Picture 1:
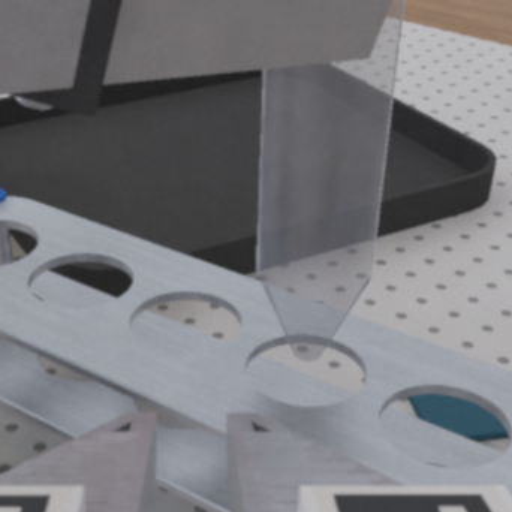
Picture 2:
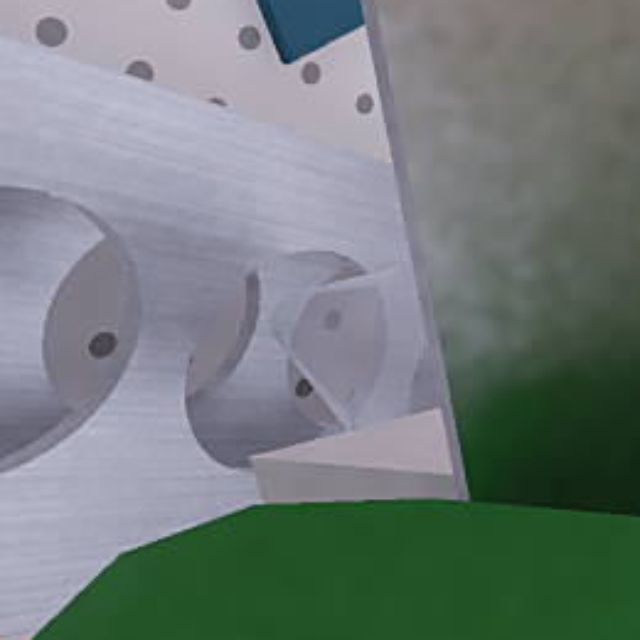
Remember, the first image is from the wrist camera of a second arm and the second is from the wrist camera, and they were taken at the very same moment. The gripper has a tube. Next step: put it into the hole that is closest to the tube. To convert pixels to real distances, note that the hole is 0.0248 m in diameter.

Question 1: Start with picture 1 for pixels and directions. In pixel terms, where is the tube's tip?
(307, 353)

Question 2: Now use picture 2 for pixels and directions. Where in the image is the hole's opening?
(296, 361)

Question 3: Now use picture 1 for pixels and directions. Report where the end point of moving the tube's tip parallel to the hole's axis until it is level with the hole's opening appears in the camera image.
(307, 354)

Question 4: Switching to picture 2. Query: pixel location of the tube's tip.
(293, 317)

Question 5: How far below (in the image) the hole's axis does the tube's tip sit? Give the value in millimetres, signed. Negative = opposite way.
-4.3

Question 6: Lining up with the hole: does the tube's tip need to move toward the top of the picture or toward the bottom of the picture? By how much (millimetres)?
Down, 4.3 mm

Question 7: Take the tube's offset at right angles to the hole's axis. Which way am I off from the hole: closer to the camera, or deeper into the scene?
Closer to the camera.

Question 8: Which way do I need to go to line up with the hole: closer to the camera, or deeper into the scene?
Deeper into the scene.

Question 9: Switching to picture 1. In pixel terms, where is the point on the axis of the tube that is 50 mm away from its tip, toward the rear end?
(325, 122)

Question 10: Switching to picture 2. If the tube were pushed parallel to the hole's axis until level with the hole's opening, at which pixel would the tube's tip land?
(291, 316)

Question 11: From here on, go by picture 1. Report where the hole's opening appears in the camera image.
(305, 368)

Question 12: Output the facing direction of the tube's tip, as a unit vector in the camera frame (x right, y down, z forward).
[0.02, 0.78, 0.62]

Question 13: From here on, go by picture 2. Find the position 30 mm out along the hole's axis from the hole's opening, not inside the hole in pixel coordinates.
(521, 428)

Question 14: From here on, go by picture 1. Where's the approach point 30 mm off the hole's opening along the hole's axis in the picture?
(316, 237)
